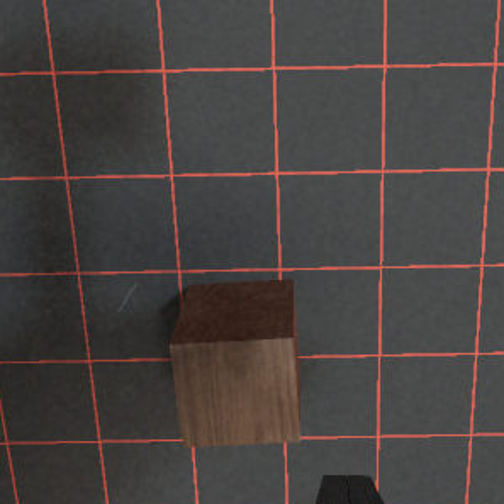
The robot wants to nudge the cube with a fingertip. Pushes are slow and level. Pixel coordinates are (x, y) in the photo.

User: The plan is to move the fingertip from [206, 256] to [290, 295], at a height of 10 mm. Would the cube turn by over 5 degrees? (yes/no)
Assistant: yes
